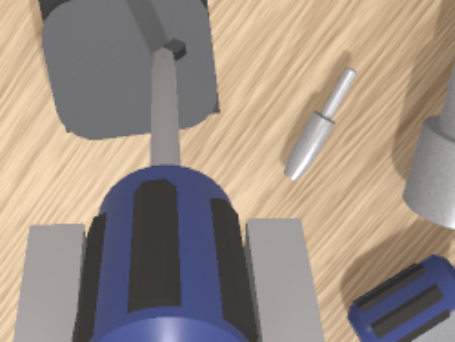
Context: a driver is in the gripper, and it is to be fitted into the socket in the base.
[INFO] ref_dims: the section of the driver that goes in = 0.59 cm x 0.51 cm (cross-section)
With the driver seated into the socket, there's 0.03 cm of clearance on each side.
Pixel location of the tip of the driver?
[163, 56]
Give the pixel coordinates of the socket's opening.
[175, 49]
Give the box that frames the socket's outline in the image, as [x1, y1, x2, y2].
[164, 38, 186, 60]
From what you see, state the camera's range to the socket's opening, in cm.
20.1 cm
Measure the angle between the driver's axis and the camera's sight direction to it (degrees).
19°
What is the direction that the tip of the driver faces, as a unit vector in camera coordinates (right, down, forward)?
[0.00, -0.60, 0.80]
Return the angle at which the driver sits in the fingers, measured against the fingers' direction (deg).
12°
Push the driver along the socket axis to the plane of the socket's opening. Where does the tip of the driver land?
[163, 55]
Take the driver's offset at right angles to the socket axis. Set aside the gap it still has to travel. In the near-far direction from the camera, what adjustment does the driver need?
Move it nearer the camera.
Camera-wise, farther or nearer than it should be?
Farther
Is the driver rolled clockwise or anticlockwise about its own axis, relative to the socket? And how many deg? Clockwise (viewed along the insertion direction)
clockwise, 6°
